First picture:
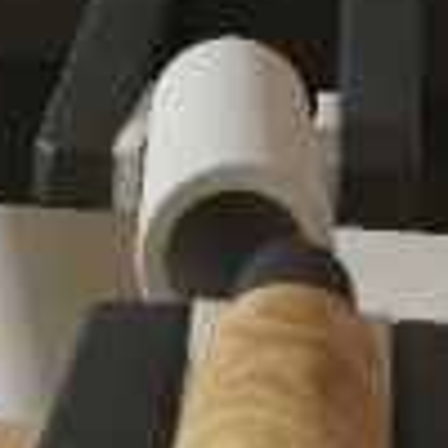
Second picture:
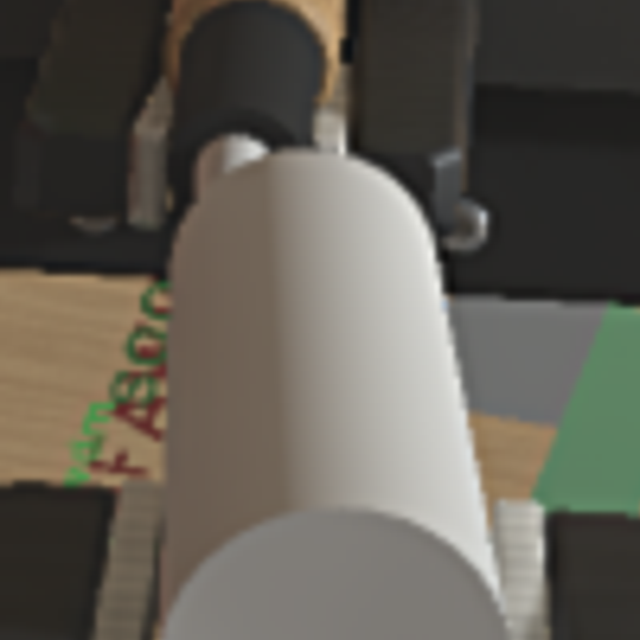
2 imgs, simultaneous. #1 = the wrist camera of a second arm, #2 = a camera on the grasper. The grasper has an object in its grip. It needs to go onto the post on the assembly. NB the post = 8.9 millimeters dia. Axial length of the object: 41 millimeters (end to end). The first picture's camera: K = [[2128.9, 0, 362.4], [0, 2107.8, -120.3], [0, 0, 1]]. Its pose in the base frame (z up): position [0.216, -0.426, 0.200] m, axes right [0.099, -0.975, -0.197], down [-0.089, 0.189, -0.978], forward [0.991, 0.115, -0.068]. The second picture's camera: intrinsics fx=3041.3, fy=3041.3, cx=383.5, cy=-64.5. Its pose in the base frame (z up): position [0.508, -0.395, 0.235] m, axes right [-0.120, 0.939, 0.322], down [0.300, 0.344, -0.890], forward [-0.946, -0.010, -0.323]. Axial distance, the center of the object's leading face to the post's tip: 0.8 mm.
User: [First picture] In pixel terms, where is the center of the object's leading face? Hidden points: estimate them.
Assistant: (236, 258)
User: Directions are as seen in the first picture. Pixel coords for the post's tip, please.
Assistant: (297, 259)
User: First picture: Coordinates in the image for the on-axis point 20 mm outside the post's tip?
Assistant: (302, 197)
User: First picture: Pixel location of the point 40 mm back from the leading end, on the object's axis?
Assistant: (230, 118)
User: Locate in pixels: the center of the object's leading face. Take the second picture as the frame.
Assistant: (303, 272)
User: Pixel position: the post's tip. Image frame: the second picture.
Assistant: (223, 253)
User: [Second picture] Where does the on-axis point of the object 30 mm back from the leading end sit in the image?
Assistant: (324, 535)
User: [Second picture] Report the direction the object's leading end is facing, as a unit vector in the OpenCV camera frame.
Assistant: [-0.06, -0.28, 0.96]
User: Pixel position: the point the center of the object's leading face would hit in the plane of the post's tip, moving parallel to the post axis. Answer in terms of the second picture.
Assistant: (303, 266)
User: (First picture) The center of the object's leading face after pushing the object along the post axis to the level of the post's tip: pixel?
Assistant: (236, 261)
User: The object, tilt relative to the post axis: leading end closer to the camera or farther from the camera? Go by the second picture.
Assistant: farther
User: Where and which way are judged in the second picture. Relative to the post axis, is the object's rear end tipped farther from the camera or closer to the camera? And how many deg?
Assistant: closer, 4.0°
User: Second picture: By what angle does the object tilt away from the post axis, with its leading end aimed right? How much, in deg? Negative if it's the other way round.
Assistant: -3.5
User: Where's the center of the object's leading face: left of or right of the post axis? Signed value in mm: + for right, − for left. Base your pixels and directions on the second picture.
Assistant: 4.3
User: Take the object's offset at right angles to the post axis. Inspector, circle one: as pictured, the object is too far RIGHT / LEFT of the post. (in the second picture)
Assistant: Right
